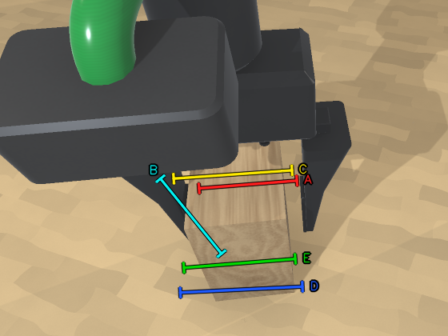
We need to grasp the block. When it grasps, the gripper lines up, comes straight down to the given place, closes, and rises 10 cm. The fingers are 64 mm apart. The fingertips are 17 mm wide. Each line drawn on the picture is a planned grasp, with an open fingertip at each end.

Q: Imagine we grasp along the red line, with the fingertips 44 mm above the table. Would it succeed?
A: Yes.
